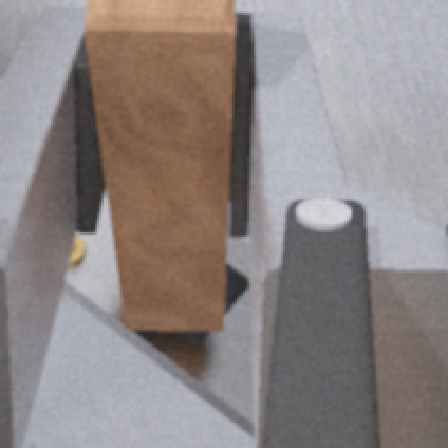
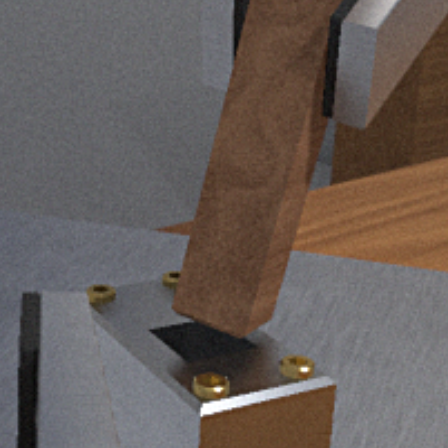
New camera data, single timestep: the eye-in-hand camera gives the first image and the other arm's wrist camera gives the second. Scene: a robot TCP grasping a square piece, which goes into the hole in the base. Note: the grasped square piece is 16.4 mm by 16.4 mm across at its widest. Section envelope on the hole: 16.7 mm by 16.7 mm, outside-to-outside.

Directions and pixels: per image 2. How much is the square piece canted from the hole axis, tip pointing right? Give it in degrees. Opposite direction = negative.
-11
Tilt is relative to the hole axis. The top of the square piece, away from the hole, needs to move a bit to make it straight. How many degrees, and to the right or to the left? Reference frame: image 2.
11° to the left
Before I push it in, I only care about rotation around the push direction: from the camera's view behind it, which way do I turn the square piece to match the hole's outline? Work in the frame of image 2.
Clockwise
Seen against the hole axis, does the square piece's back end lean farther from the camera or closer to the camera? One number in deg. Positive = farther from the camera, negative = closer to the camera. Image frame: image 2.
6
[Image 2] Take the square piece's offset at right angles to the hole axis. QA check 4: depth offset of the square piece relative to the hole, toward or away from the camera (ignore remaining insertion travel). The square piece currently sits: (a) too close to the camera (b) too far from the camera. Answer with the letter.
b
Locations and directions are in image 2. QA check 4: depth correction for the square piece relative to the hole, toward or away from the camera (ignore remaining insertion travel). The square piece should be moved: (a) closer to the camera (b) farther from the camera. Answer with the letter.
a
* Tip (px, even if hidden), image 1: x=176, y=286
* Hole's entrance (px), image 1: x=189, y=285
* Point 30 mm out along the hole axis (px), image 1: x=216, y=179
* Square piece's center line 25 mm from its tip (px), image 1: x=173, y=219
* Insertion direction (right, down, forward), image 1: [-0.16, 0.73, 0.66]
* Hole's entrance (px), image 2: x=202, y=338
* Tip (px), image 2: x=220, y=318
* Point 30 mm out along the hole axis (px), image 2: x=208, y=201
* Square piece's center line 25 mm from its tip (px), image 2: x=251, y=204
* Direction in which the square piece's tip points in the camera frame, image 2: [-0.20, 0.93, 0.31]
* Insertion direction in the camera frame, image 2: [0.01, 0.93, 0.38]
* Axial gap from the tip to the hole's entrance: 3.9 mm
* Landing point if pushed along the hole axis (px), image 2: x=220, y=335
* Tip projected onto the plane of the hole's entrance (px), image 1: x=173, y=299
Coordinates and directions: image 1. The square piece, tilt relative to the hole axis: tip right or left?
Right
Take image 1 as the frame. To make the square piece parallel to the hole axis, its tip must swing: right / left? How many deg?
6° left
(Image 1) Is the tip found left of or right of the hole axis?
Left
